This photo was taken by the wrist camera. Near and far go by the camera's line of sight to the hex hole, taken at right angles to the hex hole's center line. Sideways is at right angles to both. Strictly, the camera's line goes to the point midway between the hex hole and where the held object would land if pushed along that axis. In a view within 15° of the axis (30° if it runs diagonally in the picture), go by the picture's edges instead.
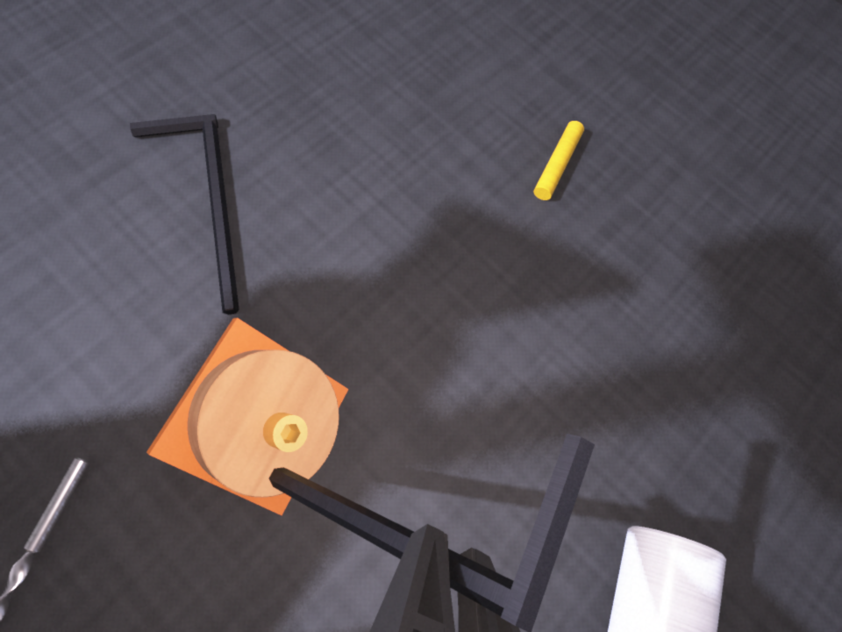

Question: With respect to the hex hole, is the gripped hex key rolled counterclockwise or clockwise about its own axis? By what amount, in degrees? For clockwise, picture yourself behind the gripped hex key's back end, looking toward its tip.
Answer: 0°
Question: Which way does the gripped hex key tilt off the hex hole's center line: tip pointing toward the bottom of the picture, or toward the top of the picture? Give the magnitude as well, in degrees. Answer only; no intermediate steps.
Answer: 1° up
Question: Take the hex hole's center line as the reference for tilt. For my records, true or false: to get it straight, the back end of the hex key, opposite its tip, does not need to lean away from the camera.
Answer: True
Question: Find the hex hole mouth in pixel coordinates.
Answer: (290, 433)
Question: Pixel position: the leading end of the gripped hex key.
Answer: (277, 476)
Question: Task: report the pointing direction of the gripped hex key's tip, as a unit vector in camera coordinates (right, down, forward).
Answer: [-0.67, -0.03, 0.74]
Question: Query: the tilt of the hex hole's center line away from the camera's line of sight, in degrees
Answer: 24
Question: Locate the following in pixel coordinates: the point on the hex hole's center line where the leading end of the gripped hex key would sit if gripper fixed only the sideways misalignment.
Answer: (293, 434)
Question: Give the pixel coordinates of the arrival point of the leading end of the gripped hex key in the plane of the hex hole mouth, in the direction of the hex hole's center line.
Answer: (275, 475)
